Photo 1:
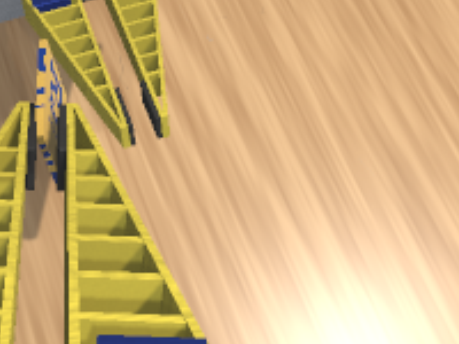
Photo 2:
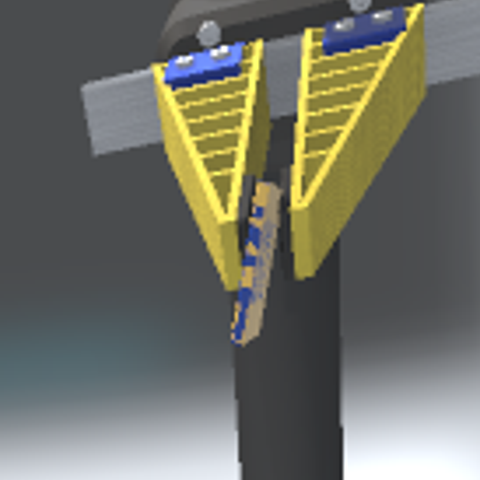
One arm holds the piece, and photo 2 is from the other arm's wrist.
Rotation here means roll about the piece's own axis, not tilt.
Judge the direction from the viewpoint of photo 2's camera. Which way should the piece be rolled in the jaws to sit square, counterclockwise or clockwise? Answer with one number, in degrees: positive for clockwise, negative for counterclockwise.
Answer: -15

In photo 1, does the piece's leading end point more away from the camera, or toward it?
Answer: away

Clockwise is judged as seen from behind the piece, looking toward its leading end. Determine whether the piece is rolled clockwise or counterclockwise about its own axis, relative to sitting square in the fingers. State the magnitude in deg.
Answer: counterclockwise, 15°

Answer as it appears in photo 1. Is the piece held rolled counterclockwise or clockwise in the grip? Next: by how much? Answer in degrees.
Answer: counterclockwise, 15°

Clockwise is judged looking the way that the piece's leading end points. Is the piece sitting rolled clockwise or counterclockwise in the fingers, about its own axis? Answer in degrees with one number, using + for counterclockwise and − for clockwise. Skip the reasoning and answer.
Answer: 15
